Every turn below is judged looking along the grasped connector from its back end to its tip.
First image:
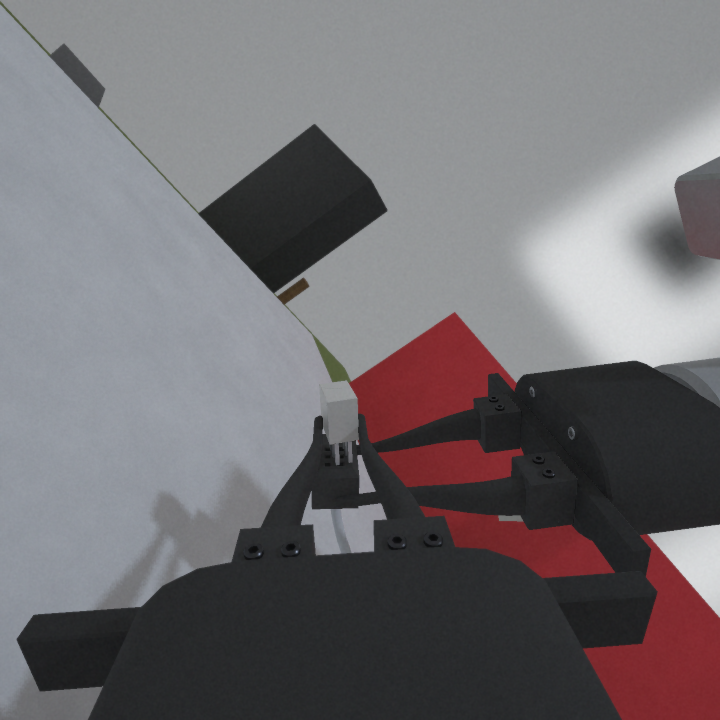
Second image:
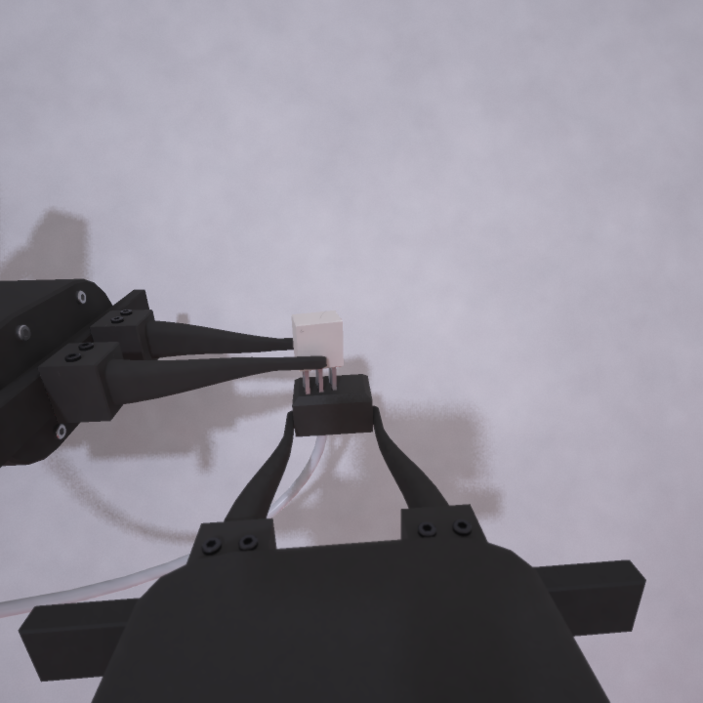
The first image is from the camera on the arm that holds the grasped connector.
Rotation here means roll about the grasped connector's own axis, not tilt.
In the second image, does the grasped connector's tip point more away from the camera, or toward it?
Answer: away
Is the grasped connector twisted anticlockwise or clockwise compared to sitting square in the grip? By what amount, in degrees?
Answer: anticlockwise, 12 deg
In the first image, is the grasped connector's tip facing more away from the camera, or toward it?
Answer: away
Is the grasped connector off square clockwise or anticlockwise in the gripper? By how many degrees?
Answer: anticlockwise, 12 deg
